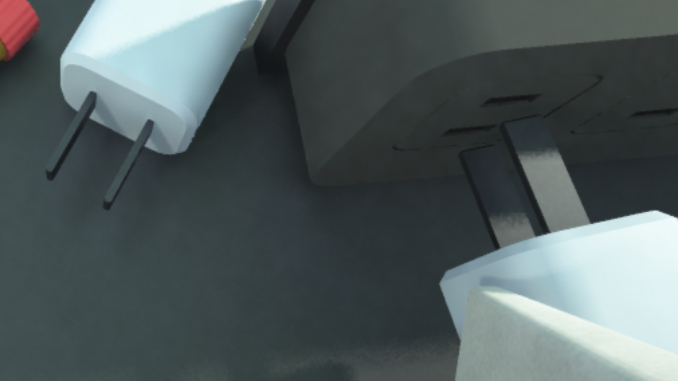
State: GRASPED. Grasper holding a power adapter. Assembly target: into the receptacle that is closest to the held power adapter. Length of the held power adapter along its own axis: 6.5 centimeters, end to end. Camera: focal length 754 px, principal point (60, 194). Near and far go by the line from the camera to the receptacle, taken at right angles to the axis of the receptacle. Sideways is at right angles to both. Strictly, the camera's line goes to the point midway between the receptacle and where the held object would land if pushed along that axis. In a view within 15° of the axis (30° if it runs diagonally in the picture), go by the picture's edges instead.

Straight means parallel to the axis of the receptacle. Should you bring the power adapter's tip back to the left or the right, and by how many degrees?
The right, 6°
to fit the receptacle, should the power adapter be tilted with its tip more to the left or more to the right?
right
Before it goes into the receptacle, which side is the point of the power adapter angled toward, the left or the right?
It's angled toward the left.
